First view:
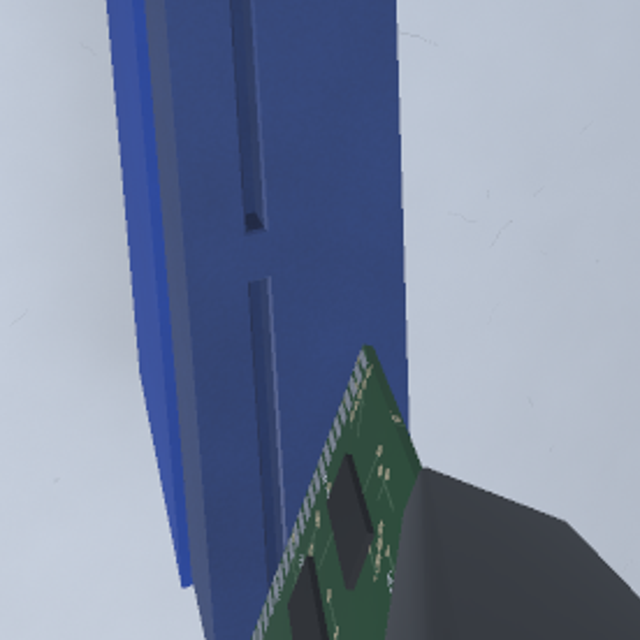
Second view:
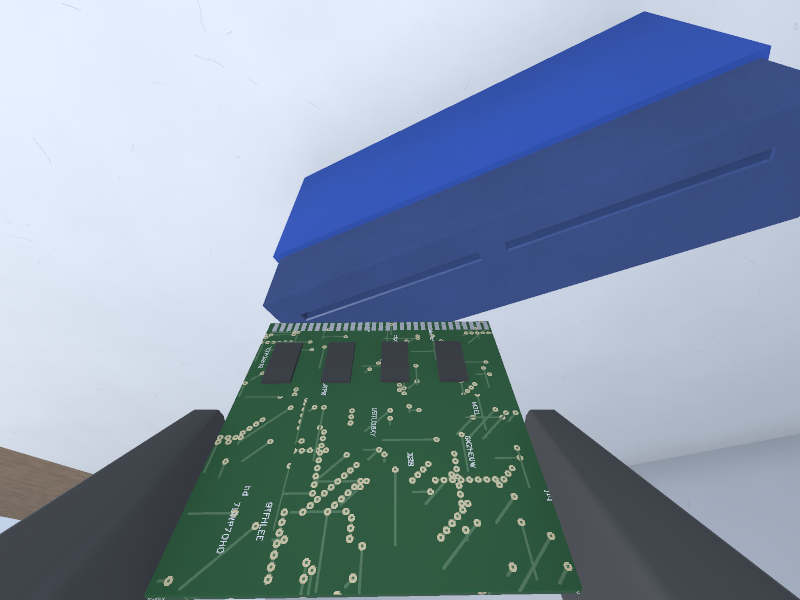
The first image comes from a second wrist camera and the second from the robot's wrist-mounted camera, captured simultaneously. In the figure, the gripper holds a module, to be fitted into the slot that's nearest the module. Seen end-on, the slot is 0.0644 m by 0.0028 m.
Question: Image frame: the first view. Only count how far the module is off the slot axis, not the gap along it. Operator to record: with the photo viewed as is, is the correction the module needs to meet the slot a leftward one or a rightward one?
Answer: Rightward
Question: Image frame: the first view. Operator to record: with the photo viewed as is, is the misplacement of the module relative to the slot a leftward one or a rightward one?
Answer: Leftward
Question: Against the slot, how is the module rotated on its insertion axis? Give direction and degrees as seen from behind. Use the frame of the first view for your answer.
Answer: Clockwise 25°
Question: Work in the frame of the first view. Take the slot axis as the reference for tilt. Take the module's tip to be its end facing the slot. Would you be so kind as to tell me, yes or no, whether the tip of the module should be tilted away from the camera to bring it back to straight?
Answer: No
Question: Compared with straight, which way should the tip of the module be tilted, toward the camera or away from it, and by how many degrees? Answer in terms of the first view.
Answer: Toward the camera, 7°
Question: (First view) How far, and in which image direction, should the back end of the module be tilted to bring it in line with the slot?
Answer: 8° to the right
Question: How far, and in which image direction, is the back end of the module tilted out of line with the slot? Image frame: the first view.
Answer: 8° to the left
